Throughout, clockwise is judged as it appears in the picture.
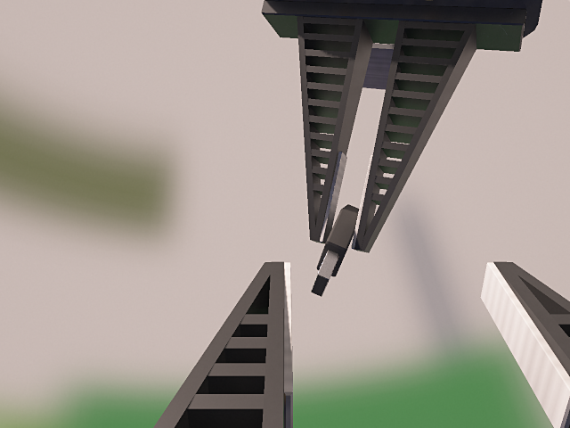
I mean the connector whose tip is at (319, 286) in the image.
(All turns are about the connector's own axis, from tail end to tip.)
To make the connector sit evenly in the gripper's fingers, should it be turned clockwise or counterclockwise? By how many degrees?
Counterclockwise, 18.6°

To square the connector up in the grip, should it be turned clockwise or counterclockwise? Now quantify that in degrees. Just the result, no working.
Counterclockwise, 18.6°
